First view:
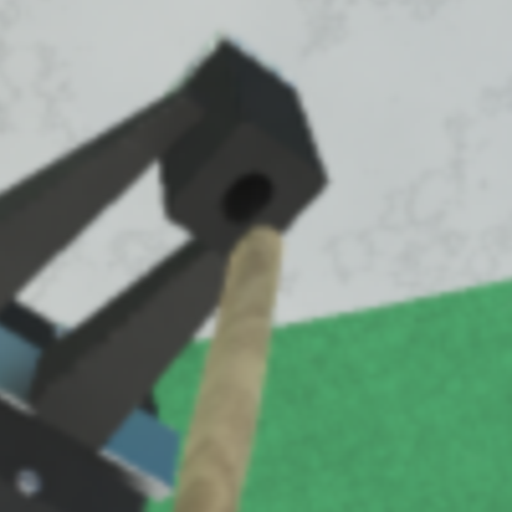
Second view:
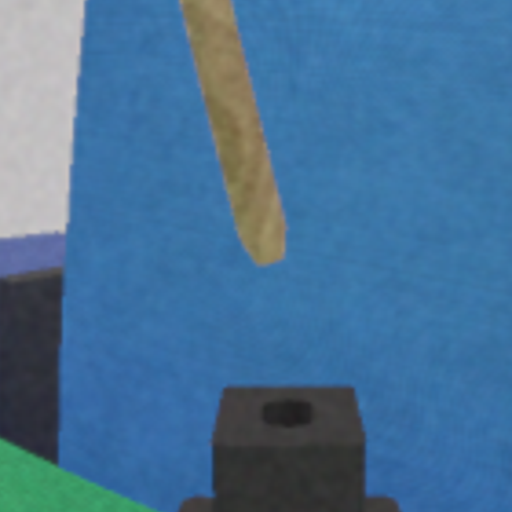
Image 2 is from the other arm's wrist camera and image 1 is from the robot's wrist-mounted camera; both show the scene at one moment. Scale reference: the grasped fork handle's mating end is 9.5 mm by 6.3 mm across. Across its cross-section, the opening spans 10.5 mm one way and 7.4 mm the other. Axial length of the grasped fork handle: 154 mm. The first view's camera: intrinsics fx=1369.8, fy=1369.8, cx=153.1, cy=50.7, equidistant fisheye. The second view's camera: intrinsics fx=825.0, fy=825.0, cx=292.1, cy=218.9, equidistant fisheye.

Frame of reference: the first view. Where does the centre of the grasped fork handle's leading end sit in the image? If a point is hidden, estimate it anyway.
(259, 243)
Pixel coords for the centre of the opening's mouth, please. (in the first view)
(246, 198)
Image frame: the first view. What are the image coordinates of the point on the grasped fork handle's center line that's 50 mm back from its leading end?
(226, 409)
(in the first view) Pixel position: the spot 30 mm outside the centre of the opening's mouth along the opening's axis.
(268, 295)
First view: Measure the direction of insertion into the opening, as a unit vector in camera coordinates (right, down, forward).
[-0.05, -0.39, 0.92]
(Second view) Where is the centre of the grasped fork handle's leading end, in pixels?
(269, 259)
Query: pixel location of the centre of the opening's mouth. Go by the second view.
(288, 412)
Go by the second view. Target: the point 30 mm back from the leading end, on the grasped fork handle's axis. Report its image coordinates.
(213, 37)
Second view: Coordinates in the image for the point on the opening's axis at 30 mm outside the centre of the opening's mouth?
(287, 191)
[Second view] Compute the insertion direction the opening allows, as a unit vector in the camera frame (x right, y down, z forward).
[0.00, 0.99, 0.13]
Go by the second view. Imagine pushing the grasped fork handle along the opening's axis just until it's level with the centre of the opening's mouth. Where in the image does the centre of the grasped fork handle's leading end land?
(270, 406)
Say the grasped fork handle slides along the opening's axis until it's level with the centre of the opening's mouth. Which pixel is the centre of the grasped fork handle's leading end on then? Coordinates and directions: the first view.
(245, 180)
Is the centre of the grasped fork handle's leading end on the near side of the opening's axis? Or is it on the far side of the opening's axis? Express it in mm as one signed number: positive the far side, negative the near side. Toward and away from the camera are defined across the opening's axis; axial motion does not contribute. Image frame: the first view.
-3.5
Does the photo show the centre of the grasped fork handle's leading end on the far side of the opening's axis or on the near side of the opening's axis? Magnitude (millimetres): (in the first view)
near side, 3.5 mm
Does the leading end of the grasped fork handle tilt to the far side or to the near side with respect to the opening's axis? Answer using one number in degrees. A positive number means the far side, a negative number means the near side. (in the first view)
+10
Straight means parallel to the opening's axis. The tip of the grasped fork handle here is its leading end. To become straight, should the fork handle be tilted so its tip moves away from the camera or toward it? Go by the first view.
It should be tilted so its tip moves toward the camera.
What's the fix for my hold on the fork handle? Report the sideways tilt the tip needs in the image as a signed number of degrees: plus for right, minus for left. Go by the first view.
-10°
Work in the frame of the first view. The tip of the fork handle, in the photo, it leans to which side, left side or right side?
right
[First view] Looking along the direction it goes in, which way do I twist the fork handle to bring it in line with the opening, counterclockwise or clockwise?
Twist it 7° clockwise.
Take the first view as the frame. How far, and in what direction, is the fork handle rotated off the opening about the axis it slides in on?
7 degrees counterclockwise
